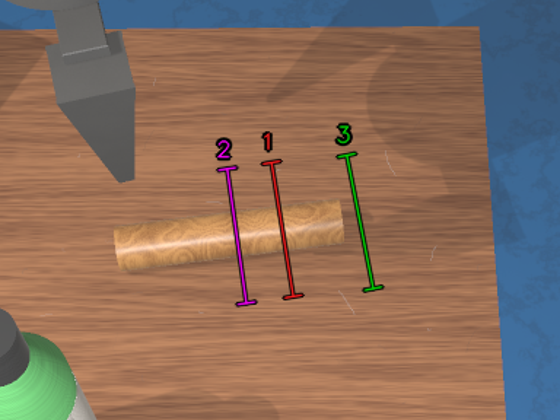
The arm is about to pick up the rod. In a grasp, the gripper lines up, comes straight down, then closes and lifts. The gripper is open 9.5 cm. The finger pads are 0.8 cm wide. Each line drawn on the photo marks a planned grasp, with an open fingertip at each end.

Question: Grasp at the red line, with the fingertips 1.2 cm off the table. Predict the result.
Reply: It's held firmly, and lifts cleanly.
